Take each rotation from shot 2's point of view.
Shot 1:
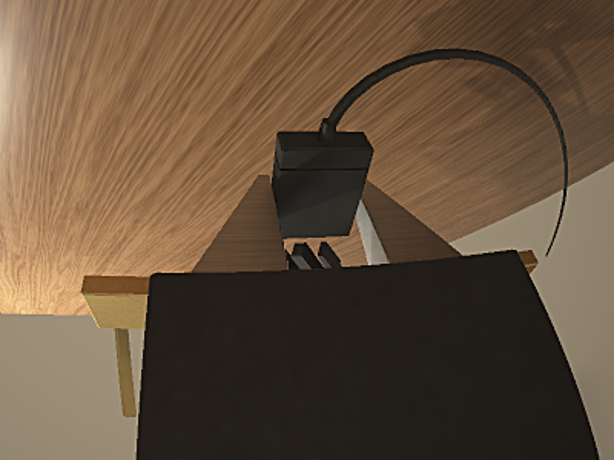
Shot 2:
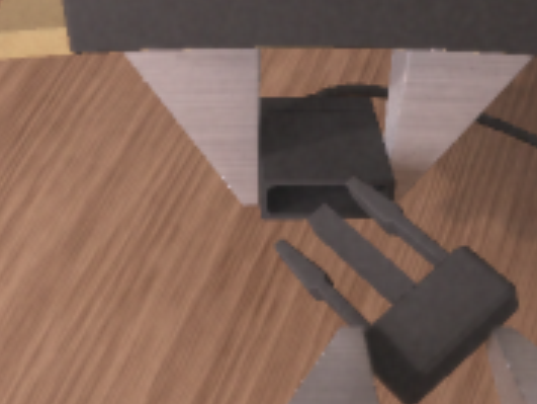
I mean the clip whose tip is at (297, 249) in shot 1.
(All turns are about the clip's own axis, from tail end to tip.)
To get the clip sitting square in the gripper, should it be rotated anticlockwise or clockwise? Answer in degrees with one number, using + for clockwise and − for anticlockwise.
+27.3

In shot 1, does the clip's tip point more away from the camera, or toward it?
Toward
